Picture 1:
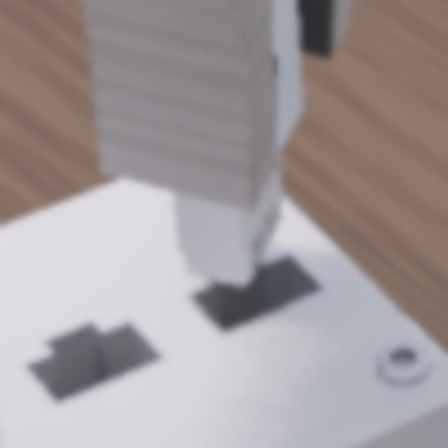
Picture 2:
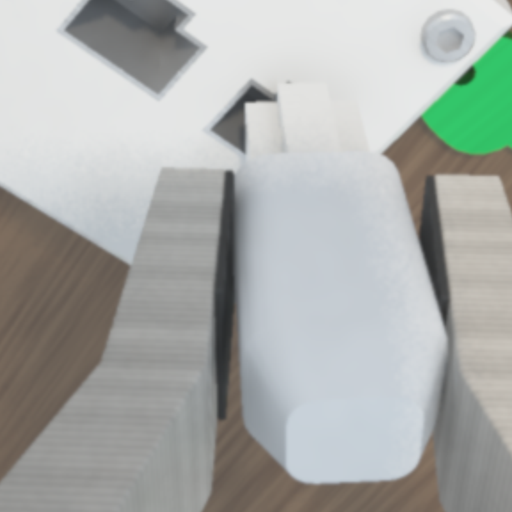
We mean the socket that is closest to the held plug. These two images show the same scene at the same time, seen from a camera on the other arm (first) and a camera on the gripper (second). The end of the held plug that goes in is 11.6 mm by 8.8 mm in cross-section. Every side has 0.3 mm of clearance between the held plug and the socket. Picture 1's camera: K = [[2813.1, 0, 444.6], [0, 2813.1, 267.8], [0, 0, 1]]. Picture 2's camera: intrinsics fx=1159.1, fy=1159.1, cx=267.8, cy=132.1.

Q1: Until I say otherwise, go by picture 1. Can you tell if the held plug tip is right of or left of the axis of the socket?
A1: left
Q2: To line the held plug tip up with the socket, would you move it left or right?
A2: right
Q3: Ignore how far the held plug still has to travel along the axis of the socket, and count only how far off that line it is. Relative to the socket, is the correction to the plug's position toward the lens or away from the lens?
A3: Toward the lens
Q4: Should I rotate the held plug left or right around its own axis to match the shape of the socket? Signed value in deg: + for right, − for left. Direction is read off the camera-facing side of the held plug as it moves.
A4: -40
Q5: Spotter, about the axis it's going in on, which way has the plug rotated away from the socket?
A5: Counterclockwise
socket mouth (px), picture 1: (257, 292)
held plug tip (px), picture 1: (235, 248)
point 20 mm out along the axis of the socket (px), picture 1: (244, 139)
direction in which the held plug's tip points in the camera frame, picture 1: [0.02, 0.78, 0.63]
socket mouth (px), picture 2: (273, 137)
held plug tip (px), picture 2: (300, 127)
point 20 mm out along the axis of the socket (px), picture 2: (286, 246)
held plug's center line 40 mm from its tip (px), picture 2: (346, 395)
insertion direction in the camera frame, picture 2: [-0.06, -0.52, 0.86]
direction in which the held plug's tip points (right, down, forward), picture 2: [-0.06, -0.51, 0.86]
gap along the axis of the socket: 3.3 mm
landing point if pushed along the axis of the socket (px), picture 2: (297, 111)
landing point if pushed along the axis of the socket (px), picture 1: (237, 272)
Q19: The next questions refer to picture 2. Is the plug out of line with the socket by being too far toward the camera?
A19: Yes
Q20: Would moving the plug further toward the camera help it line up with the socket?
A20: No
